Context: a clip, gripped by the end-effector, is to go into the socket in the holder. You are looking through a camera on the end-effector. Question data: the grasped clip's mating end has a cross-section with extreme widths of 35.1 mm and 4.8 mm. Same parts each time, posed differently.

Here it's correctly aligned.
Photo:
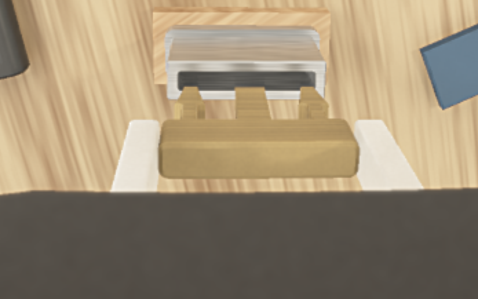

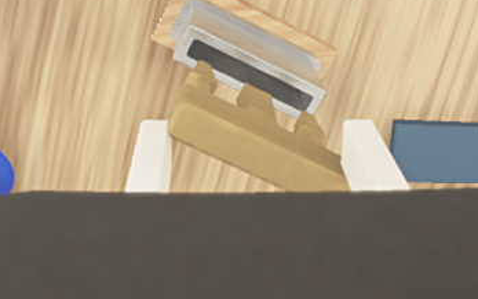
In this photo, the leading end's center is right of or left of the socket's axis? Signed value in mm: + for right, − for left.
-0.2
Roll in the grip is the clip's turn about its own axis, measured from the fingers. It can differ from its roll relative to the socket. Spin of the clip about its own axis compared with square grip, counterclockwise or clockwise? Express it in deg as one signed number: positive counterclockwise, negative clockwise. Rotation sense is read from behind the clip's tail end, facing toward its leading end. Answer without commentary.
-27
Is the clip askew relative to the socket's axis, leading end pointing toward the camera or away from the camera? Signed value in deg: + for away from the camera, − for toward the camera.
0
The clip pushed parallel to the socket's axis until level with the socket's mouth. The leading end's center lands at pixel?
[249, 76]

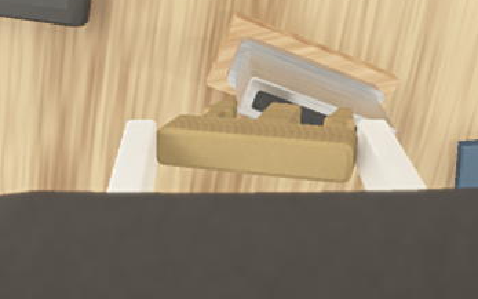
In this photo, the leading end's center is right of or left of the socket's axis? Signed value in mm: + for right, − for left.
-6.9
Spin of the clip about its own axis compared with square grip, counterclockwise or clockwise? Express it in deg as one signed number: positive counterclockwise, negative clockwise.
-1
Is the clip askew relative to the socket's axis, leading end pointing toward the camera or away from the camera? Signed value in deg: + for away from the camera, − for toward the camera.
13
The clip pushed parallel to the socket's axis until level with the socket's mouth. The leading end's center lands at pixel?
[284, 104]

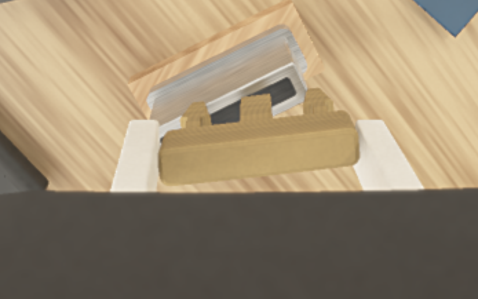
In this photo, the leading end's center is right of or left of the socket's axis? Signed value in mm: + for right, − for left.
7.3
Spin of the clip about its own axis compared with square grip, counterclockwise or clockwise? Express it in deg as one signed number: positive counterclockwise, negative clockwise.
8
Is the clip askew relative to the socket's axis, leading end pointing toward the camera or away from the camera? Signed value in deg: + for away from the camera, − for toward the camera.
4
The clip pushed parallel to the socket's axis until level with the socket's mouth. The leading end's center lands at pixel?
[256, 103]
